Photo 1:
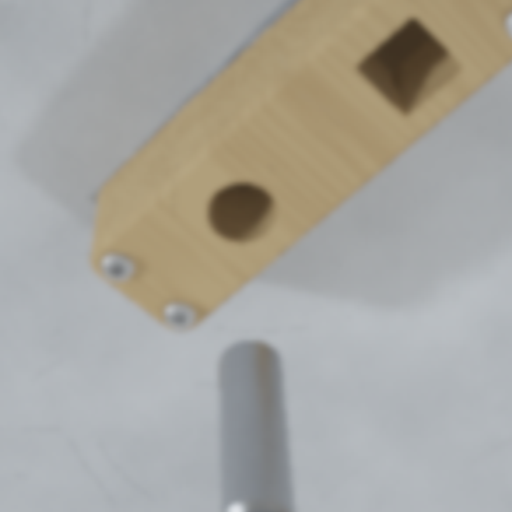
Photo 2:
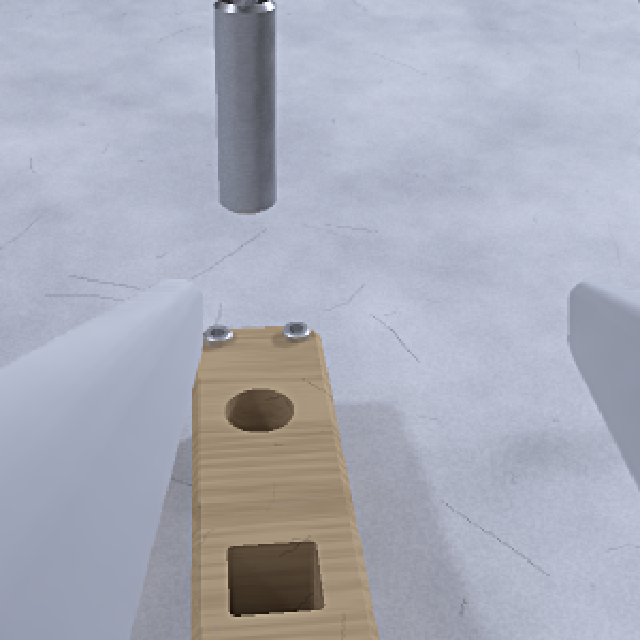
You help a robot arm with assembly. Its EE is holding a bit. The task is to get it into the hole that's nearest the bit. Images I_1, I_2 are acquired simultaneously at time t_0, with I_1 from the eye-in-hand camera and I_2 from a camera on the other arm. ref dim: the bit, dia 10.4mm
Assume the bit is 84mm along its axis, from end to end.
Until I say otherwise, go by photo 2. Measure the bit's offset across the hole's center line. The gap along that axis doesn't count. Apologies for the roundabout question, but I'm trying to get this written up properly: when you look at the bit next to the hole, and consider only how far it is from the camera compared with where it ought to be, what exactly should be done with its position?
Move it closer to the camera
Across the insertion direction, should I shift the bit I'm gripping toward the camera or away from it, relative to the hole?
I should shift it toward the camera.
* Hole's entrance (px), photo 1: (241,213)
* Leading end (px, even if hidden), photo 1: (249,361)
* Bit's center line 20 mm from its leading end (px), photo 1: (254,444)
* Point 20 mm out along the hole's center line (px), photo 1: (245,270)
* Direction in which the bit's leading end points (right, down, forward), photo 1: [-0.04, -0.59, 0.80]
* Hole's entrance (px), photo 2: (259,410)
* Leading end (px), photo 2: (247,204)
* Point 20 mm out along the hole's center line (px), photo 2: (258,320)
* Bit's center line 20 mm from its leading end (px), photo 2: (246,99)
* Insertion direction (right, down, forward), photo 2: [-0.01, 0.93, 0.37]
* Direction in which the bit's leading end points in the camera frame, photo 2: [-0.01, 0.93, 0.37]
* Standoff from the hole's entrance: 43.2 mm
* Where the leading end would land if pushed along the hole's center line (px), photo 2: (250,405)
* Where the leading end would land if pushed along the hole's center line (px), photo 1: (242,223)
